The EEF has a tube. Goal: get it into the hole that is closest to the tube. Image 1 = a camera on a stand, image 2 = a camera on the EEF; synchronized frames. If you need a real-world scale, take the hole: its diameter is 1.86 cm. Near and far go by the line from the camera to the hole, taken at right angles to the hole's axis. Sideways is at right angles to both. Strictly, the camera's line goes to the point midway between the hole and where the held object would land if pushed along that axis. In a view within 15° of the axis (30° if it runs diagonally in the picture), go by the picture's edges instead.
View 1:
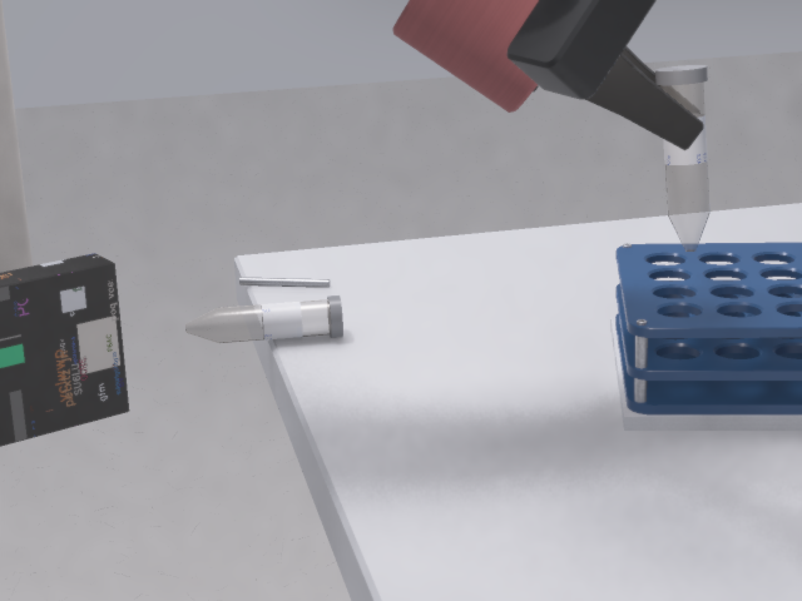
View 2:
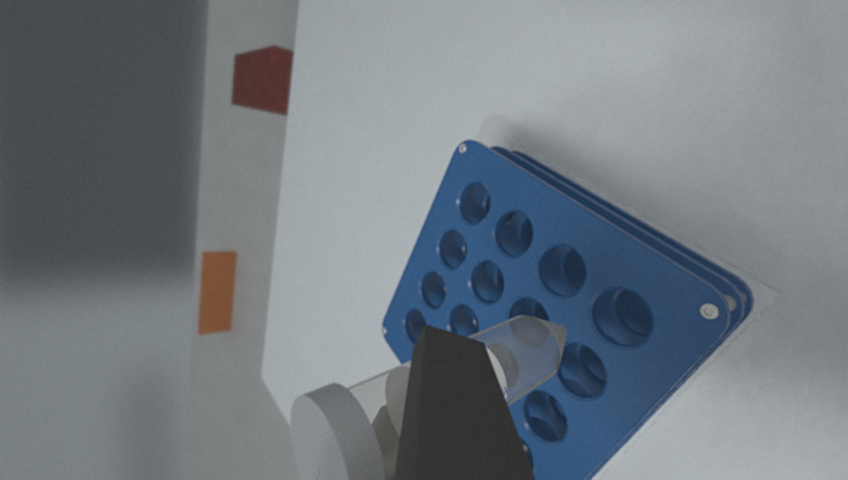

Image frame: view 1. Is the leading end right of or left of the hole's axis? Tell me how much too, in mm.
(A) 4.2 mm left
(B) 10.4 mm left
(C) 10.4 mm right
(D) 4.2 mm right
D

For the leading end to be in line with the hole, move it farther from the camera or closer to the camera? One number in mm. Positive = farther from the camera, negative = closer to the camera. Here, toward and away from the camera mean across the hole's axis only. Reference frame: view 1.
-5.5

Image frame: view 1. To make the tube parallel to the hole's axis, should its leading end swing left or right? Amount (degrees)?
4 degrees left

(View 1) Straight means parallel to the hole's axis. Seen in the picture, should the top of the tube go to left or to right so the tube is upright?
right

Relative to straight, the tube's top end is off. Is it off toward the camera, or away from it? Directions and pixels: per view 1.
away

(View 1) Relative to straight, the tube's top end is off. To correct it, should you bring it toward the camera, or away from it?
toward
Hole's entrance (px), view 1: (679, 309)
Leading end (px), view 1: (690, 250)
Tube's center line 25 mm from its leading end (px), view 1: (687, 192)
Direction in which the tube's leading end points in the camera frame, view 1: [0.09, 0.97, 0.23]
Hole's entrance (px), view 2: (618, 318)
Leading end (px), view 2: (559, 331)
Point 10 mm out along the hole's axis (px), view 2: (605, 322)
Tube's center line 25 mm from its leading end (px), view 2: (508, 359)
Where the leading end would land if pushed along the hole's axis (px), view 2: (597, 319)
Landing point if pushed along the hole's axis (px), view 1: (689, 305)
